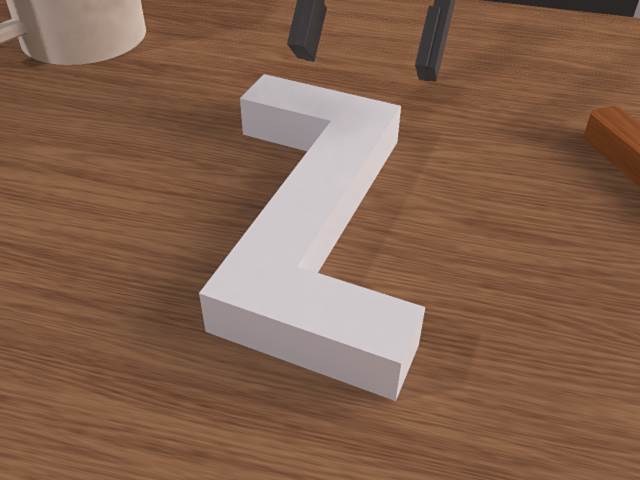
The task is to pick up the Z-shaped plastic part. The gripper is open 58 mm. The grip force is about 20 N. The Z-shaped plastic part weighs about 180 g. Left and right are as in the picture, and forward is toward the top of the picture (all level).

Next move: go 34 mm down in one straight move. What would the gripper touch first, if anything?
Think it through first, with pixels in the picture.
Path of the gripper's tip: (362, 63) to (358, 119)
Height above the table: 53 mm to 19 mm
After 21 mm, a finger hits the Z-shaped plastic part at (312, 94).
Answer: The Z-shaped plastic part
